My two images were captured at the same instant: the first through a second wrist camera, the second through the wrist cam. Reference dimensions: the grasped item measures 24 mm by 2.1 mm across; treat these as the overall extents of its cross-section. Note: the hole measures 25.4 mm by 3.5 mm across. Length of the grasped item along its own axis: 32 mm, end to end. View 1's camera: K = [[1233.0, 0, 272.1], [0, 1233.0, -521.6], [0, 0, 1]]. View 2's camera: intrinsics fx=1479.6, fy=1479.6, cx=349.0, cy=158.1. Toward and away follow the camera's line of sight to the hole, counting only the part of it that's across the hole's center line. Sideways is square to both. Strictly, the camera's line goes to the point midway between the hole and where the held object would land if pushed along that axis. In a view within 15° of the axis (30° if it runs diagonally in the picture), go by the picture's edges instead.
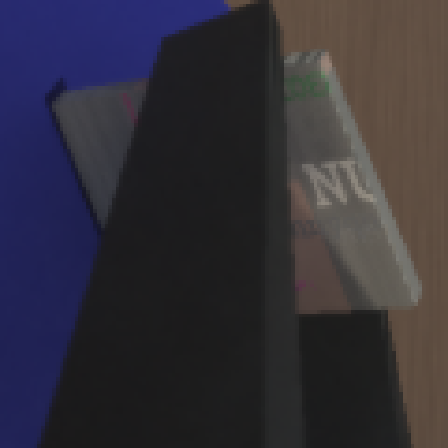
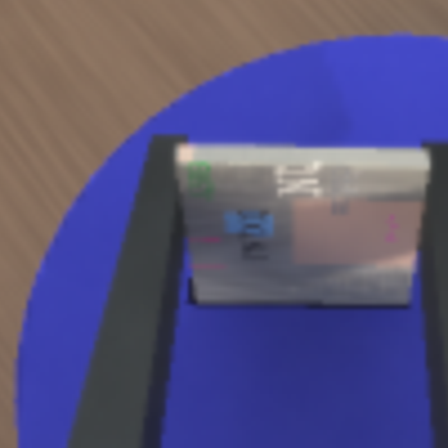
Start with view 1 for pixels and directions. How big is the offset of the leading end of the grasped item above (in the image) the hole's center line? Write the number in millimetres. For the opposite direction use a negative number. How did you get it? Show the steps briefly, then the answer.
Leading end at [100, 207], hole at [98, 201]
Gap along the axis ≈ 0.3 mm
Pushed straight in, it lands at [98, 207]
Its miss has a component of 5.8 px toward the bottom of the picture
Scale that way ≈ 11.22 px/mm
Offset = 5.8 / 11.22 = 0.5 mm
So: -0.5
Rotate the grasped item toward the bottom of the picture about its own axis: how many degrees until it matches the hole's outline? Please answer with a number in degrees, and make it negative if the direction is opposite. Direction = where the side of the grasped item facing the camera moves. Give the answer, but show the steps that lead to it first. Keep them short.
Across its leading end, its midline runs from [56, 98] to [143, 315]
Matched to the hole, that would run from [56, 98] to [143, 315]
So it's rolled about 0°
So: 0
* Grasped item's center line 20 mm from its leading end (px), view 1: [262, 188]
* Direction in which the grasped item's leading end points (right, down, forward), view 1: [-0.84, 0.34, 0.43]
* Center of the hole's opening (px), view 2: [299, 293]
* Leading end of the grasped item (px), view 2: [302, 295]
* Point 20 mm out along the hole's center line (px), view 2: [300, 212]
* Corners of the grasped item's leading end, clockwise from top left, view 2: [197, 285], [407, 288], [408, 305], [196, 302]
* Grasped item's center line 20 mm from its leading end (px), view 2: [302, 213]
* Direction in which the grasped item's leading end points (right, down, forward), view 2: [-0.03, 0.50, 0.87]
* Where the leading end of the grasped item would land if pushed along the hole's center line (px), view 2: [302, 296]
